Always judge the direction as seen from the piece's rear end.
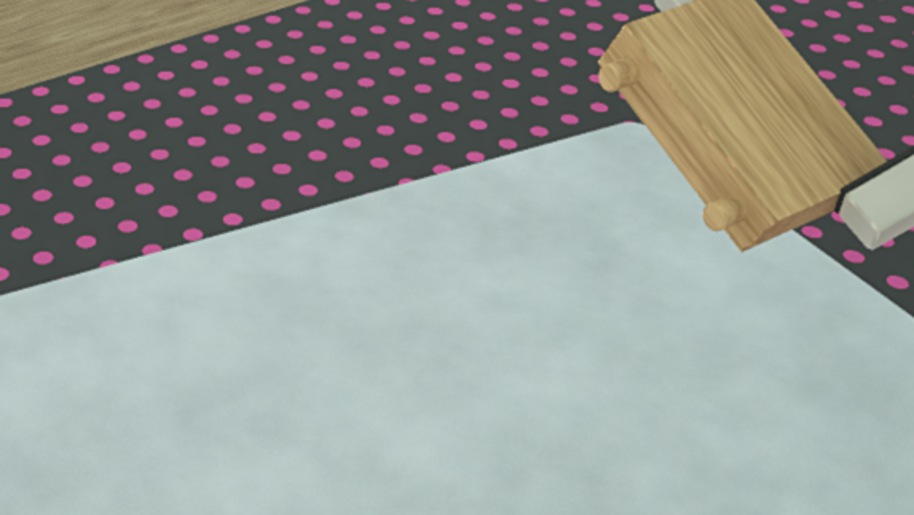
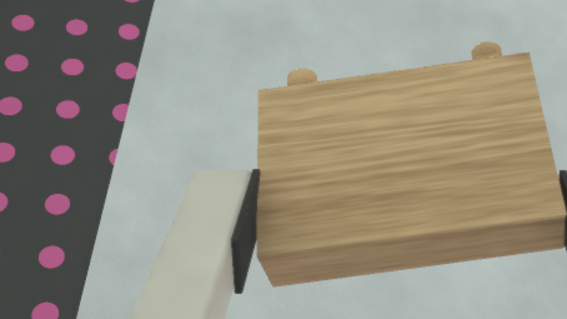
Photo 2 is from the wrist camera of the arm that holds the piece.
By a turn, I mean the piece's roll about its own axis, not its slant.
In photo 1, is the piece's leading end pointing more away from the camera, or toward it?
Toward
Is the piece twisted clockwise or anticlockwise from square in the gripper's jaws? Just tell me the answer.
Anticlockwise
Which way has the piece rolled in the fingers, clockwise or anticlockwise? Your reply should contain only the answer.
Anticlockwise
